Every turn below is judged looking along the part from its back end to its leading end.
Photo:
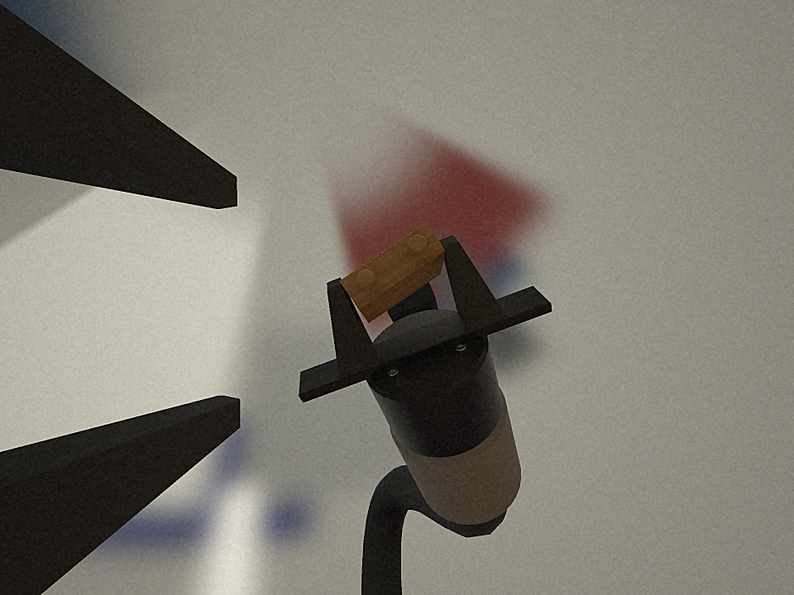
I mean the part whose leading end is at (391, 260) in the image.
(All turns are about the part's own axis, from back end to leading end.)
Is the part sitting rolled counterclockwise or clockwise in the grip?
clockwise
